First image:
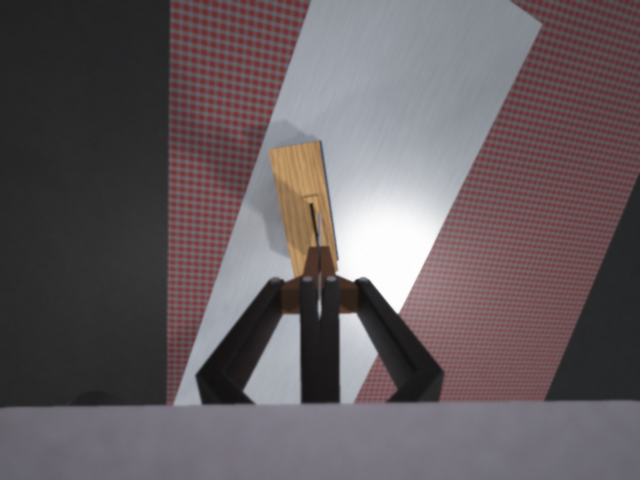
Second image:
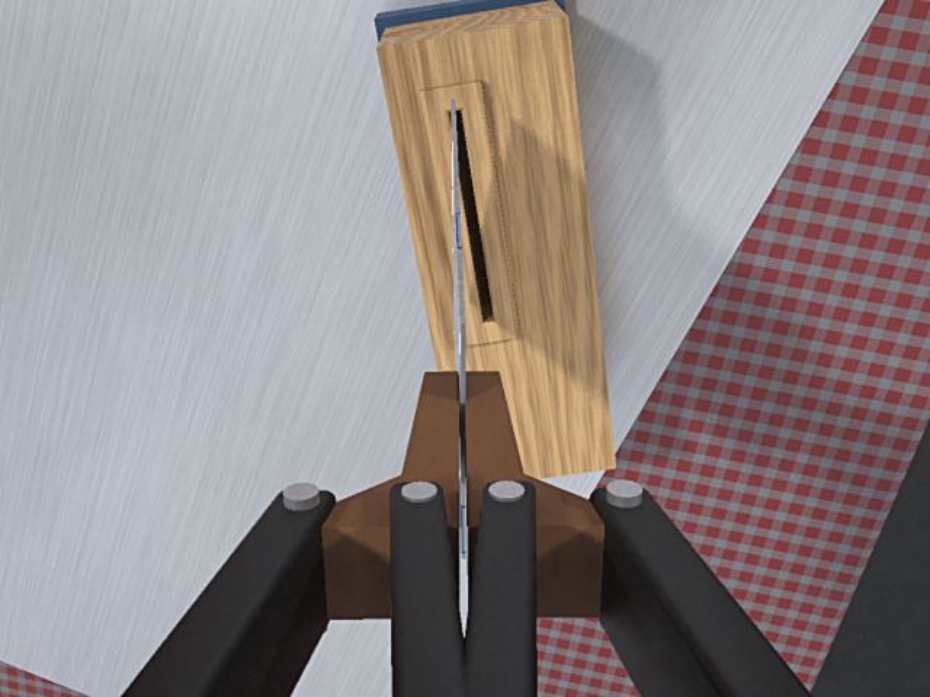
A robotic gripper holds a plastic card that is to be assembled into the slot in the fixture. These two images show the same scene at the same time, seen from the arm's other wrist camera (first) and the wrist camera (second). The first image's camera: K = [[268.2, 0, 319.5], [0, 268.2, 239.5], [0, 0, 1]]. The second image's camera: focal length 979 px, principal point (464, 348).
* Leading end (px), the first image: (320, 242)
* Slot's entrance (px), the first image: (315, 232)
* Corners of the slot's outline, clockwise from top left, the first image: (309, 203), (312, 202), (322, 259), (318, 259)
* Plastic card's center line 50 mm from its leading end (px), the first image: (319, 249)
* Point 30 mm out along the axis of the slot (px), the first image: (315, 241)
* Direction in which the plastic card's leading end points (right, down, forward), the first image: [0.02, -0.09, 1.00]
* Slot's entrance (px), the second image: (472, 222)
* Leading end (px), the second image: (454, 206)
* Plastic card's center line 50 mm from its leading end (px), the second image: (458, 328)
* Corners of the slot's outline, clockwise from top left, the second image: (448, 112), (461, 110), (494, 322), (482, 324)
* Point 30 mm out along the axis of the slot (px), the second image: (474, 264)
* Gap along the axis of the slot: 10.4 mm
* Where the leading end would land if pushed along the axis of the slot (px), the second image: (454, 193)
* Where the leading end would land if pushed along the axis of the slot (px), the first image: (320, 239)
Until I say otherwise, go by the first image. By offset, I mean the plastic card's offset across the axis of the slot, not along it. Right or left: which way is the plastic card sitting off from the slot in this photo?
right
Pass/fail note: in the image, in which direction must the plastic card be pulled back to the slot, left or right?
Left
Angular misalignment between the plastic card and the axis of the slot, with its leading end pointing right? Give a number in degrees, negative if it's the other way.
1.1
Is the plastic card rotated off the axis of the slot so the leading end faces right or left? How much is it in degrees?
Right, 1.1 degrees
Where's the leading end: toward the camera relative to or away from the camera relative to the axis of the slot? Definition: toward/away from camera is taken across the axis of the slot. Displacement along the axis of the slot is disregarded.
Away
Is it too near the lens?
No
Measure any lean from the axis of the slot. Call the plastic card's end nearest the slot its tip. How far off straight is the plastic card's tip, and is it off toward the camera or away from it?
11.5°, away from the camera
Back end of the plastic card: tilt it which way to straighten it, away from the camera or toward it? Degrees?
Away from the camera, 11.5°
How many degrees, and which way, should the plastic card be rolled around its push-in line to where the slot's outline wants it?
8.6° counterclockwise.
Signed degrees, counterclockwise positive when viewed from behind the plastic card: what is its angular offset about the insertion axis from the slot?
-8.6
